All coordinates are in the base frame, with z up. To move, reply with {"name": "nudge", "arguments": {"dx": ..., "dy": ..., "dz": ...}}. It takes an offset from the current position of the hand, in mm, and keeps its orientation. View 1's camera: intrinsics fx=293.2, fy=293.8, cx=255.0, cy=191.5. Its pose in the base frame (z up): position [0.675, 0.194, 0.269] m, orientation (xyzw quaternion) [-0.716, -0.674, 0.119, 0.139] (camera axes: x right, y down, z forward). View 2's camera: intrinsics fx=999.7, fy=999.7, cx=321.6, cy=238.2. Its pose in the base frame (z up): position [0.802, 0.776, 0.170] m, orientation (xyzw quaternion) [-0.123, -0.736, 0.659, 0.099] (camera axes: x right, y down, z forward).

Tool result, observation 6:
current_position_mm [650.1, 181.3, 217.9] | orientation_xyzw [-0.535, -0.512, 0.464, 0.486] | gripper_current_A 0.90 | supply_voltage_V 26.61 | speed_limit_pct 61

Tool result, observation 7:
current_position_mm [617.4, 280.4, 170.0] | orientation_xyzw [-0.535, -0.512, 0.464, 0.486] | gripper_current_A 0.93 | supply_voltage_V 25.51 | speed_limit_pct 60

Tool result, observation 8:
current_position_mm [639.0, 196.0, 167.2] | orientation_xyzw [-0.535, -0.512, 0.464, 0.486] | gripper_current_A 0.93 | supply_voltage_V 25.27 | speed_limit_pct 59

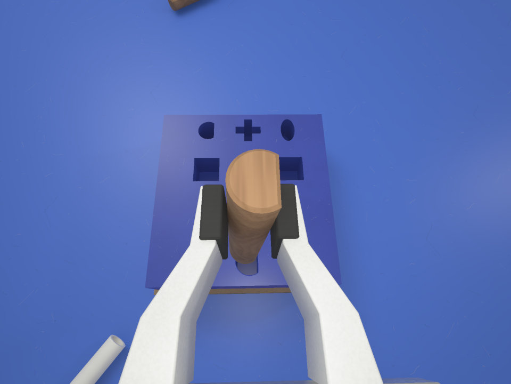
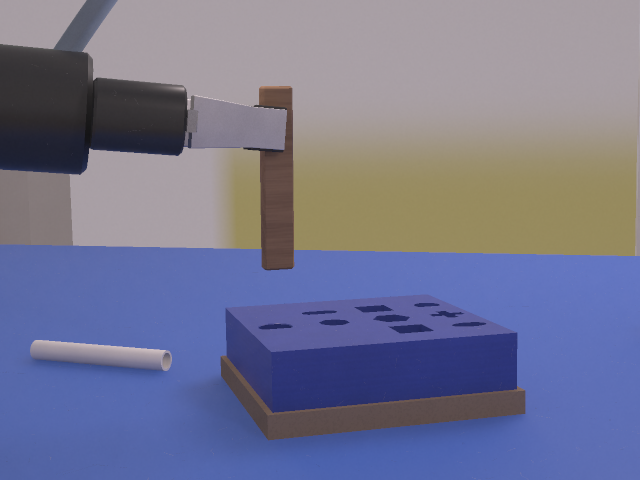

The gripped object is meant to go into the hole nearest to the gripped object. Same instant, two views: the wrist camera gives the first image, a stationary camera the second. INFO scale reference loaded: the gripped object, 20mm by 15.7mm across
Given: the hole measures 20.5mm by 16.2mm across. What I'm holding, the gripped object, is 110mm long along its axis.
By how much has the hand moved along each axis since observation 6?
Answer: [-11.1, 14.7, -50.7]
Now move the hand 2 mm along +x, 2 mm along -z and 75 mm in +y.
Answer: {"name": "nudge", "arguments": {"dx": 2.0, "dy": 75.0, "dz": -2.0}}
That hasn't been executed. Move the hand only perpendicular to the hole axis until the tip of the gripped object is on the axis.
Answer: {"name": "nudge", "arguments": {"dx": 3.2, "dy": 2.4, "dz": 0.0}}
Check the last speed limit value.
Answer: 59%
